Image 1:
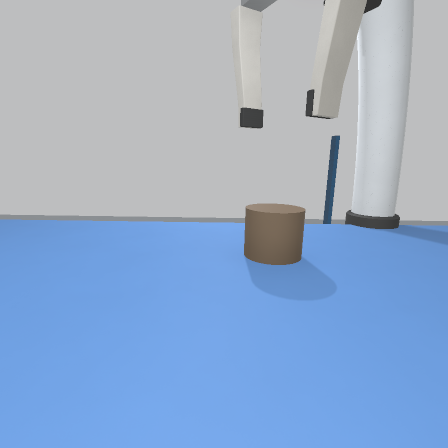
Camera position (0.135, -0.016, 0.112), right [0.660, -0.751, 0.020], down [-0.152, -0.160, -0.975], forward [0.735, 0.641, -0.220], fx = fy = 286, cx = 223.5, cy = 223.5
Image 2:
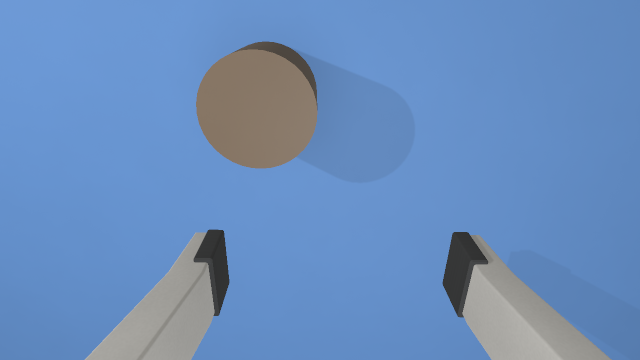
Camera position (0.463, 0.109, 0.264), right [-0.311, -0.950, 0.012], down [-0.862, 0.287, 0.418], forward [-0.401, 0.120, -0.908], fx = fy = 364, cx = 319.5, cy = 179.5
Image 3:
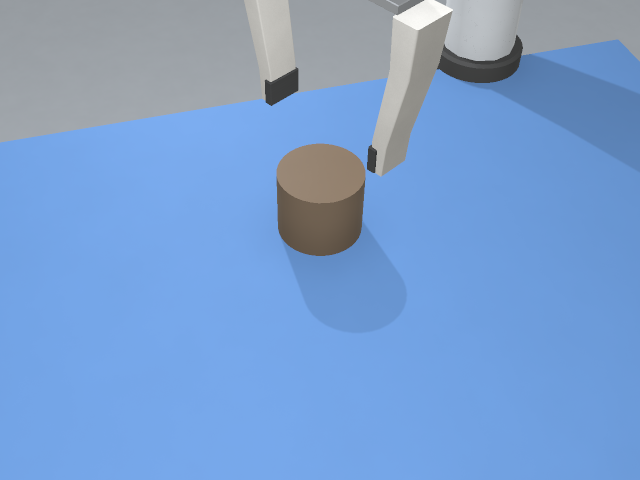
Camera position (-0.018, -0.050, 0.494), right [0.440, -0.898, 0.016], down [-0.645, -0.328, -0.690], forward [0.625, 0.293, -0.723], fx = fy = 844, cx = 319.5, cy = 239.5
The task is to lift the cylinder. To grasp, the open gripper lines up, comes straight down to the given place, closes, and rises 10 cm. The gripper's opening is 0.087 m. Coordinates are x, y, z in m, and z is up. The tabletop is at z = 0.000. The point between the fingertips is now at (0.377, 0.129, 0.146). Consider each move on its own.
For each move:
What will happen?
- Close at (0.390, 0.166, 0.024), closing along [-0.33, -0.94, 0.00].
It slips out as the fingers close.
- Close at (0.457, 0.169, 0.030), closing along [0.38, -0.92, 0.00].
A finger catches its edge, and pushes it aside.
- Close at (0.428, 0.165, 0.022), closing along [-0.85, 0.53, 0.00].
It's held firmly, and lifts cleanly.
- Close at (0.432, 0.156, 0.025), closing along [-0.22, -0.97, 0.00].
It's held firmly, and lifts cleanly.
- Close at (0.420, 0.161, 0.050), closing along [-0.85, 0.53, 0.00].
It's held firmly, and lifts cleanly.
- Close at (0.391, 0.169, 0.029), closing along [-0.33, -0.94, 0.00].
It slips out as the fingers close.
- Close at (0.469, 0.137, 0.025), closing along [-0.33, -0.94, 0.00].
The fingers miss it, and close on air.
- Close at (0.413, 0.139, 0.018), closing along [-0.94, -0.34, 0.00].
A finger hits the cylinder on the way in.
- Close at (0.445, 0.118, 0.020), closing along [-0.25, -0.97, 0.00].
A finger hits the cylinder on the way in.
